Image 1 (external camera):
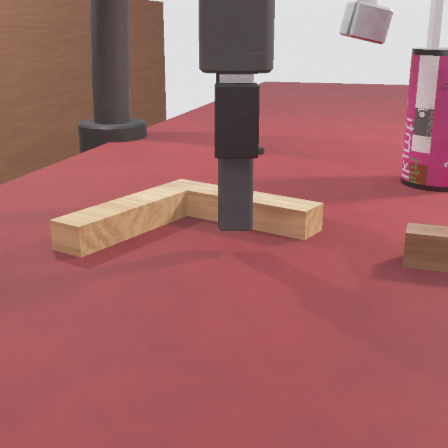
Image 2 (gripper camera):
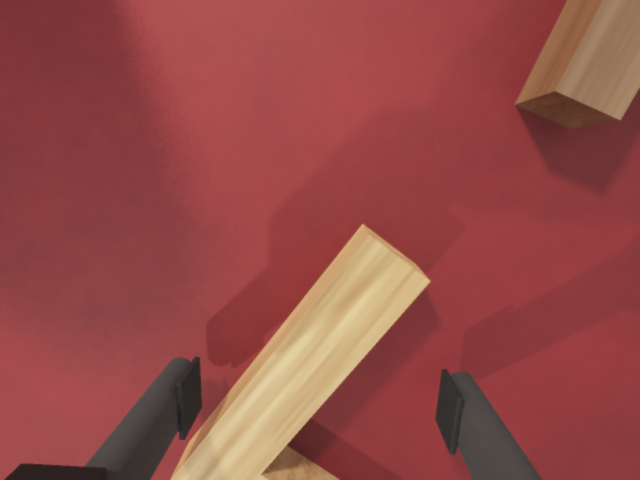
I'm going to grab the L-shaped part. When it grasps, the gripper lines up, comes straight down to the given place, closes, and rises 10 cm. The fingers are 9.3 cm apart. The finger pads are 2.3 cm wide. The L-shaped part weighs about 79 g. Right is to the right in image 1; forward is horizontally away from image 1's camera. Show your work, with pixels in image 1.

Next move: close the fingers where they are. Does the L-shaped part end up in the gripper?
Open fingertips: (232, 190) and (235, 225)
Their height above the table: 1.4 cm
Way in: clear.
The fingers overlap it by 0.7 cm from their tips.
Width at the pads: 4.9 cm
Once gripped, the pads press on it head-on.
Weight: about 79 g
Center of mass: (187, 211), 3.8 cm horizontally from the middle of where it's gripped
The pads can hold that.
Answer: Yes
